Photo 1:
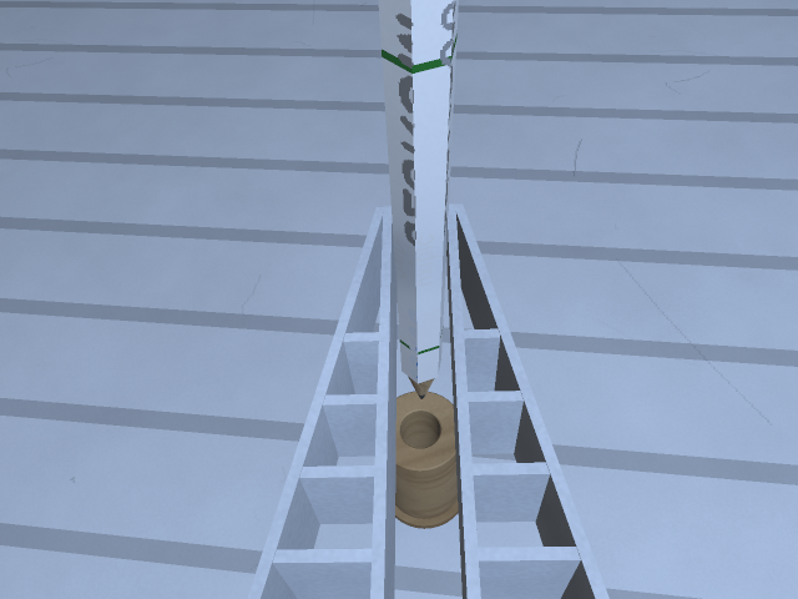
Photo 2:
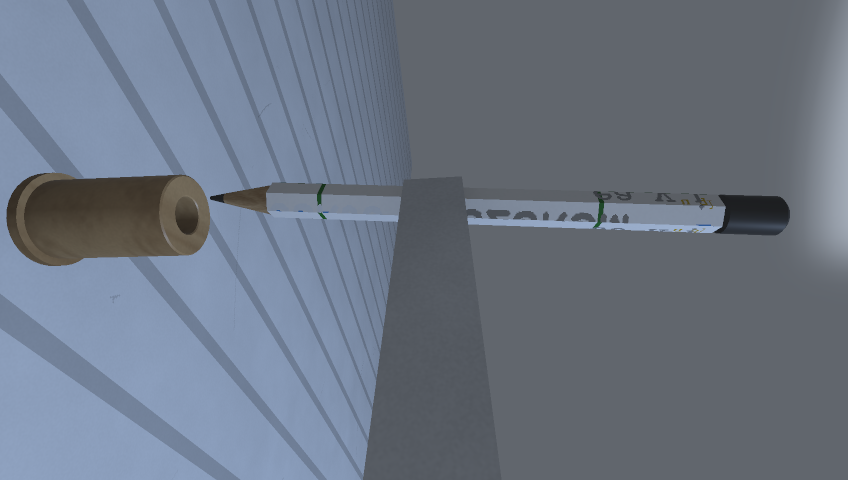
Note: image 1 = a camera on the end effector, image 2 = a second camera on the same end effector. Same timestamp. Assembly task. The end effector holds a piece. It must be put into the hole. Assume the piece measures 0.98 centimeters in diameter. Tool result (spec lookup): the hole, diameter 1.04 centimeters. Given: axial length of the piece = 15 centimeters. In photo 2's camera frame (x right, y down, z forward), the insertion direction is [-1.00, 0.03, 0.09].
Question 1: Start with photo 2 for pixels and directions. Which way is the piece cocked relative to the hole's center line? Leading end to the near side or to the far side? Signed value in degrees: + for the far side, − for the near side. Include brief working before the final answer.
If it were straight, the piece would be seen about 60° from end-on
It's seen about 58° from end-on
Its back end leans 60 - 58 = 2° to the near side, so its leading end points to the far side
Answer: 2
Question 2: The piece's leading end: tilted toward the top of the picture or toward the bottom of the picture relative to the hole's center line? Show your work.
Leading end at (210, 198)
50 mm back along its center line: (383, 203)
If it were straight, that would be at (384, 191)
The difference has a component of 11.9 px toward the bottom of the picture
At about 3.67 px/mm, that's 11.9 / 3.67 = 3.2 mm
Its back end leans asin(3.2 / 50) = 4° that way, so its leading end points toward the top of the picture
Answer: Up
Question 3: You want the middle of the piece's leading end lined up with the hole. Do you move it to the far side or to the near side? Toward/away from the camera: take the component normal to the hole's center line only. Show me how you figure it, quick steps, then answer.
Photo 2: leading end at (210, 198), hole at (188, 215)
Photo 1: leading end at (421, 397), hole at (420, 428)
Let g be the gap along the axis, d the offset away from photo 2's camera, and s the offset downward in photo 2
s ≈ -4.6 mm
In photo 2 it looks 6.0 mm out along the axis: 0.84 g + 0.54 d + 0.01 s = 6.0
In photo 1 it looks 1.0 mm across the axis (right is positive): 0.77 d + 0.63 s = 1.0
Solving: g = 3.9 mm, d = 5.1 mm
Answer: Near side
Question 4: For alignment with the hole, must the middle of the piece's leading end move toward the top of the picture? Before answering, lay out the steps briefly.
Leading end at (210, 198), hole at (188, 215)
Gap along the axis ≈ 3.9 mm
Pushed straight in, it lands at (197, 198)
Its miss has a component of 16.4 px toward the top of the picture
Scale that way ≈ 3.59 px/mm
Offset = 16.4 / 3.59 = 4.6 mm
Answer: No
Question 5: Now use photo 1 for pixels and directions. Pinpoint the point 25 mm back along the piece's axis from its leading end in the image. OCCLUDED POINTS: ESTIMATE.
(421, 351)
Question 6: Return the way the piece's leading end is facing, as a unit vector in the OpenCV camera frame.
[0.03, 0.53, 0.84]
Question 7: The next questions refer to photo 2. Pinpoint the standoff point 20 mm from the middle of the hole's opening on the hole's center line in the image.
(258, 212)
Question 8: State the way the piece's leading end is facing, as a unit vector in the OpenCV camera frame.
[-0.99, -0.04, 0.11]
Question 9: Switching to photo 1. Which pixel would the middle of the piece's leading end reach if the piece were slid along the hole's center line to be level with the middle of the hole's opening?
(422, 404)
